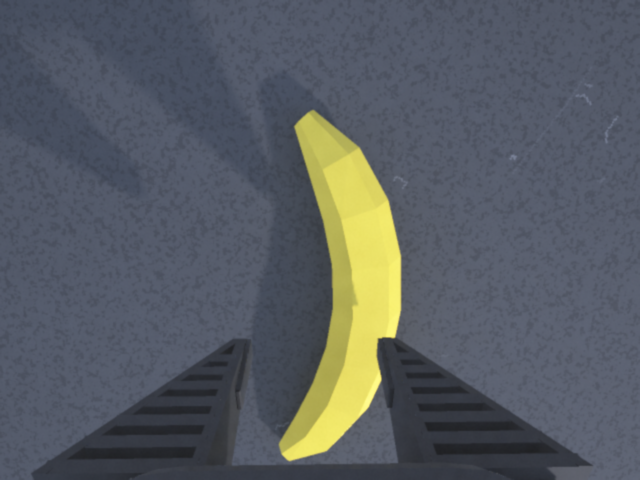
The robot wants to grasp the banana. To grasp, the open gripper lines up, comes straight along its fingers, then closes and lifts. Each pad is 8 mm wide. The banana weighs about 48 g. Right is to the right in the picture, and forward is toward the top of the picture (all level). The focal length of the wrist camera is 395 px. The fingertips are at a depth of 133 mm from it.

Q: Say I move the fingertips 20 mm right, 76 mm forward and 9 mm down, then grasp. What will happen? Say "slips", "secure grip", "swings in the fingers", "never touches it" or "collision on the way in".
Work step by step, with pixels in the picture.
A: Open fingertips: (310, 115) and (440, 115)
Their height above the table: 23 mm
Way in: clear.
Between the pads: nothing. They close 13 mm short of it.
Answer: never touches it
